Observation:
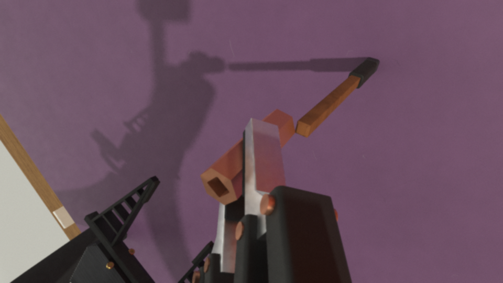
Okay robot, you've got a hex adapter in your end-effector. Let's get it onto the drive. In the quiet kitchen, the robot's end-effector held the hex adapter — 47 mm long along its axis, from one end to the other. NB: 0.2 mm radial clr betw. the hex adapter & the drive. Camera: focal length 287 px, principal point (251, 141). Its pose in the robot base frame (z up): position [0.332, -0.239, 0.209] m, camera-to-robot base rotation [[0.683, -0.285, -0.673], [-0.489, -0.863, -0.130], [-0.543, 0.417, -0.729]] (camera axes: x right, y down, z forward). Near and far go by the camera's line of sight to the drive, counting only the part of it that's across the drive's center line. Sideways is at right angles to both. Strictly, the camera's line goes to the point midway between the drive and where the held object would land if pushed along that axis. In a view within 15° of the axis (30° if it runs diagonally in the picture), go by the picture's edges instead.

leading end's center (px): (280, 124)
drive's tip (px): (301, 130)
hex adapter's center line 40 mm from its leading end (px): (230, 175)
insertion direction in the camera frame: [0.54, -0.42, 0.73]
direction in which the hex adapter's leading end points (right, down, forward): [0.51, -0.49, 0.71]
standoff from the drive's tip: 1.5 mm
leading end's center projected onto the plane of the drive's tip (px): (282, 122)

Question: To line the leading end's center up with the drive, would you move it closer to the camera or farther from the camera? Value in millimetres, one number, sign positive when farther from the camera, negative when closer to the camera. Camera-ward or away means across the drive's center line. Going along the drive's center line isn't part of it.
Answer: -5.2

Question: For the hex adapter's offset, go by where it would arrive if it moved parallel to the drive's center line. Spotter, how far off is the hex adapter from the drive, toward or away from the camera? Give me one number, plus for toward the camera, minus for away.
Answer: -5.2 mm

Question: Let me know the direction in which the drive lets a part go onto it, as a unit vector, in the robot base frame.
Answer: [0.00, 0.00, -1.00]

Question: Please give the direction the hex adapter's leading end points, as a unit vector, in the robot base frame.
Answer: [0.01, 0.08, -1.00]

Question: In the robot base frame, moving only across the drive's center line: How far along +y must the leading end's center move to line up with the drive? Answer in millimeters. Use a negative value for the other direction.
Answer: -6.3

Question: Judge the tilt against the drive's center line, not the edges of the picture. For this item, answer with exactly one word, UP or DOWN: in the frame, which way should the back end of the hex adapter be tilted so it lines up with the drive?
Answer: UP

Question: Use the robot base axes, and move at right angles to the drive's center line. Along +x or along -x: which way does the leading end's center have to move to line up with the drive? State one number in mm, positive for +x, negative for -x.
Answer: 7.1
